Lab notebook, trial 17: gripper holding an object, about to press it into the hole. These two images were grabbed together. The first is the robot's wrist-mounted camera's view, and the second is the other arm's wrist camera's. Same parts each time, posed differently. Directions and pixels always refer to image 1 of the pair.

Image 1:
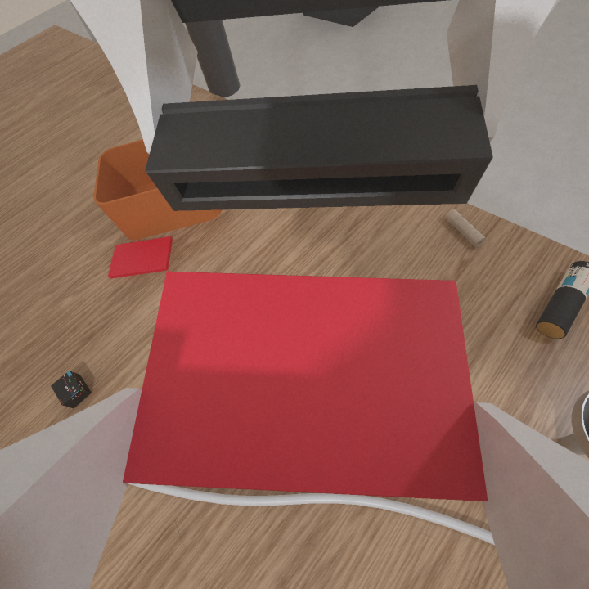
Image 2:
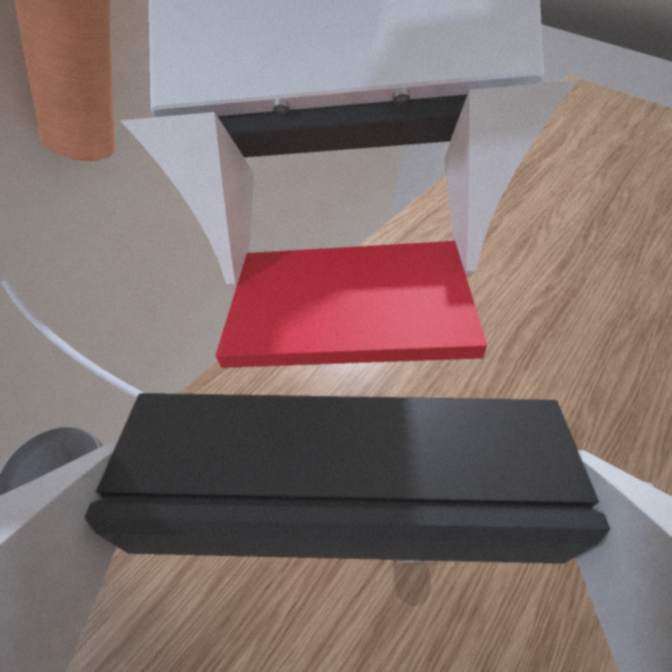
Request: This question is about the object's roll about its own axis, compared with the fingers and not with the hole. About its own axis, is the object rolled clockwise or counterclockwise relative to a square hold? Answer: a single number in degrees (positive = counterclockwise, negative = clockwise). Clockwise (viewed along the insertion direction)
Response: 0
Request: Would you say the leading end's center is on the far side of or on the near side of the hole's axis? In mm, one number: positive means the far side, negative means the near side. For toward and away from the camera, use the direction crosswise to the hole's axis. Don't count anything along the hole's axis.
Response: +7.2
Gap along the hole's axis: 20.9 mm

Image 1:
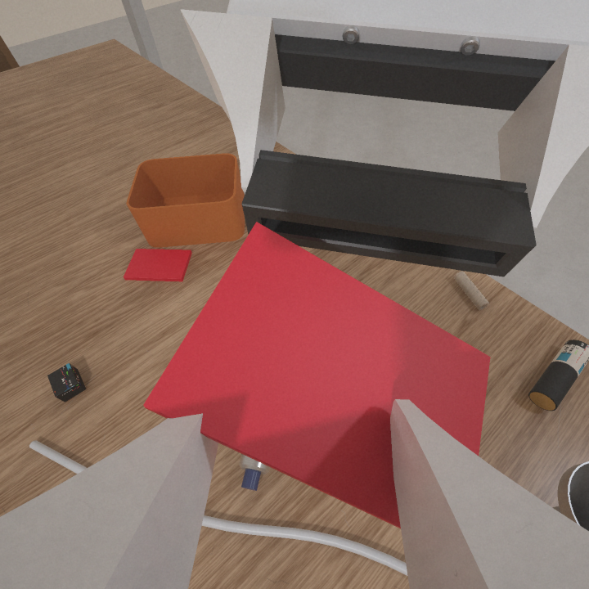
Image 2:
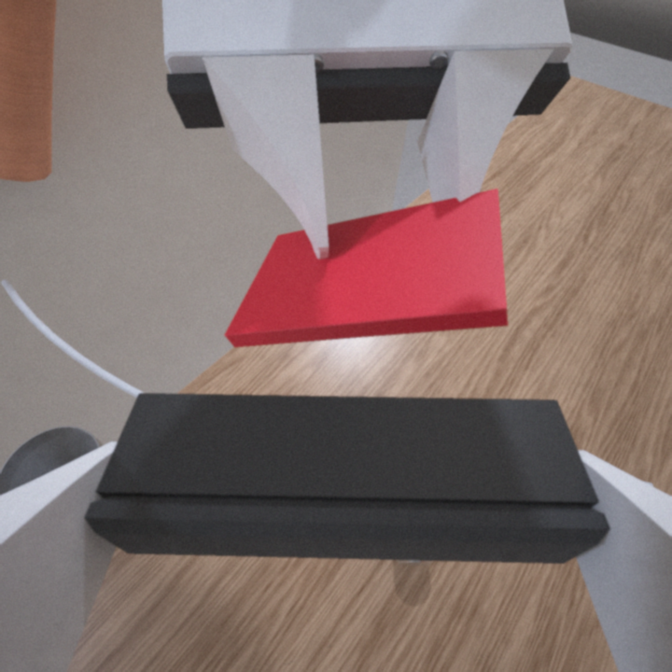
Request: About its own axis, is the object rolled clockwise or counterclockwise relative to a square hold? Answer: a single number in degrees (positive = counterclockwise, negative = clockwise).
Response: -22
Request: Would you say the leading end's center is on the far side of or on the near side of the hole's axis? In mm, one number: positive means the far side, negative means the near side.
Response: -3.8
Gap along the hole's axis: 19.6 mm

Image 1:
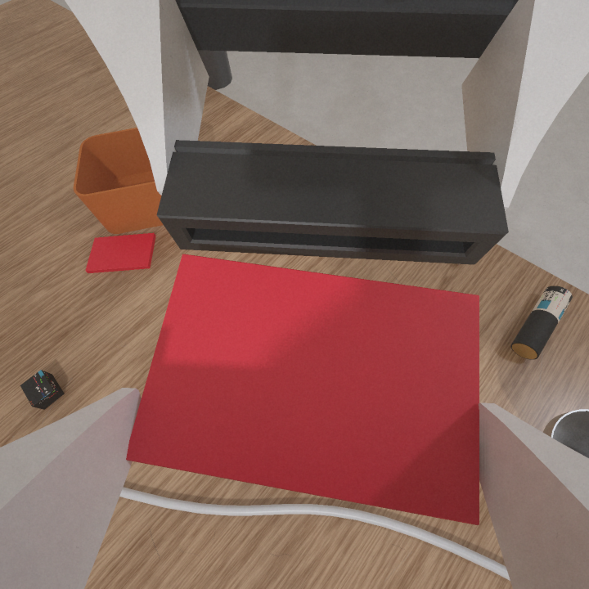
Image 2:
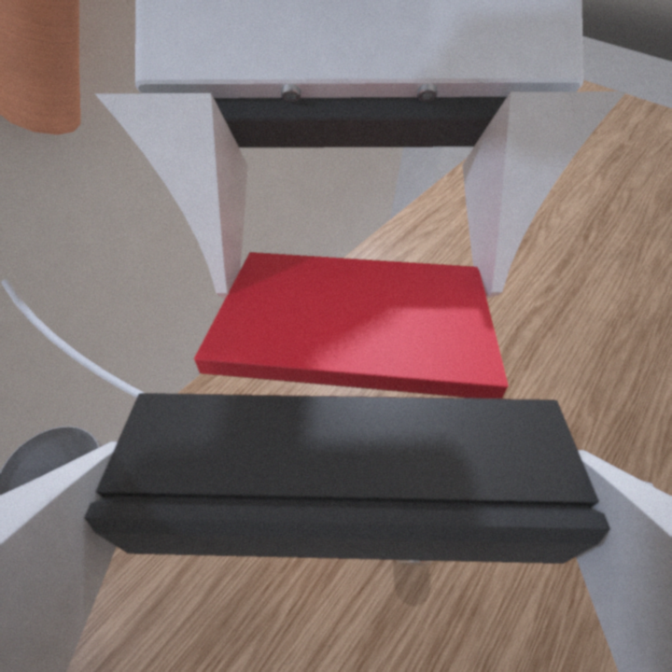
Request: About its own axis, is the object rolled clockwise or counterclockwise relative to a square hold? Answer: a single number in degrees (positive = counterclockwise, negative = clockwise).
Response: 0
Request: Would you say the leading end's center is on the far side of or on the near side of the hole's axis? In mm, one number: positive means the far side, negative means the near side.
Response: +0.3
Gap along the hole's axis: 9.0 mm

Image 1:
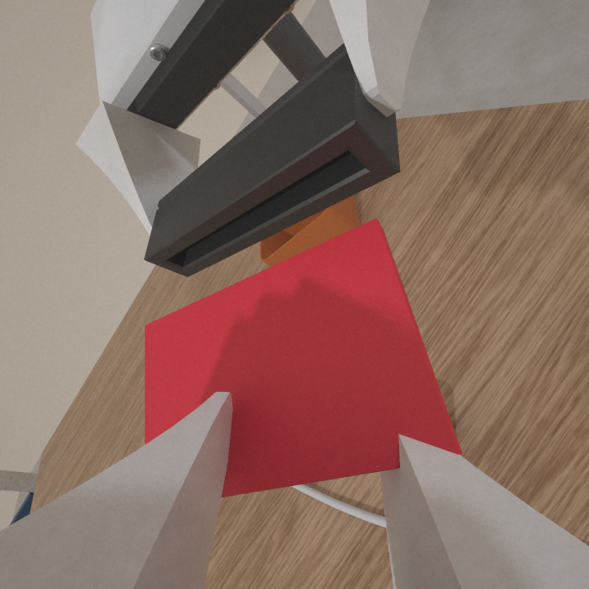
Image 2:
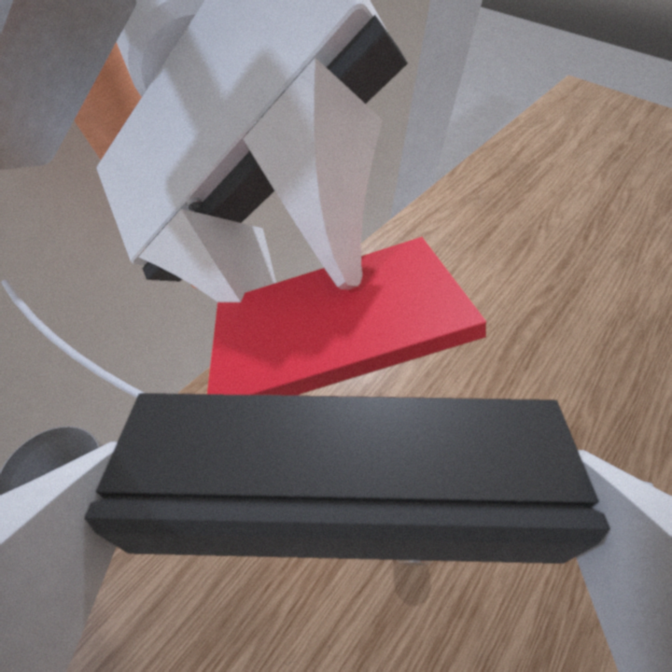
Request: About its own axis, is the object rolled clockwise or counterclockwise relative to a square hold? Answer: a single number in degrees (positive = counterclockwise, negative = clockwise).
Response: +28
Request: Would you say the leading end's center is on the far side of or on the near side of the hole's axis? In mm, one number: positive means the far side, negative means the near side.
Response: +2.5
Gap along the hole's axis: 13.8 mm
